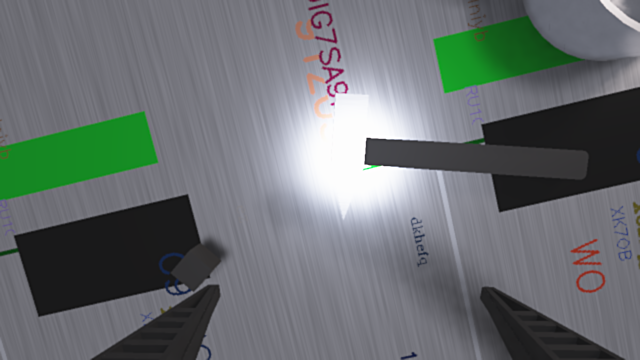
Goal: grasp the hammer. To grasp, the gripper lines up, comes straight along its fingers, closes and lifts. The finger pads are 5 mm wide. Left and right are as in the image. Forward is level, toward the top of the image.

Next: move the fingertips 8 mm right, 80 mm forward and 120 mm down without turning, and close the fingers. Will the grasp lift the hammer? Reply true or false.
true

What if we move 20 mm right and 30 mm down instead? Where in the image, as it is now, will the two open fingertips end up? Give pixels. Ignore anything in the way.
(285, 264) and (496, 265)

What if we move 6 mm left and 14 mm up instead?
(187, 307) and (481, 310)
